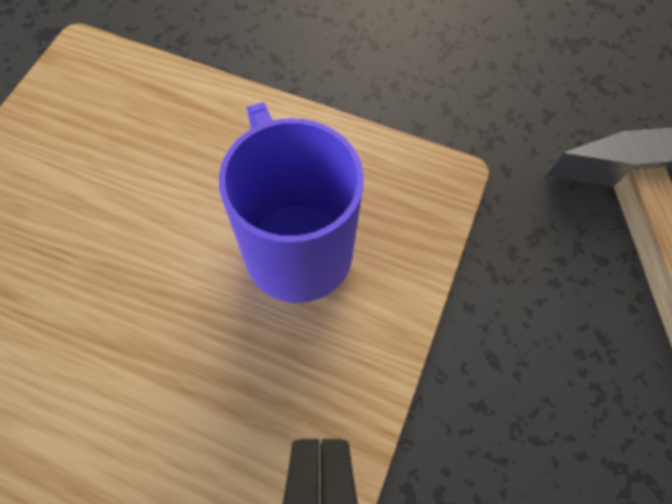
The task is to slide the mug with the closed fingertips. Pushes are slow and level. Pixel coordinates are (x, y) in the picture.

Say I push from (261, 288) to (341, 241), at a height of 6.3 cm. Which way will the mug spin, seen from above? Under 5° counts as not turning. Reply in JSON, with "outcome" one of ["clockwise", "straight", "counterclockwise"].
{"outcome": "counterclockwise"}
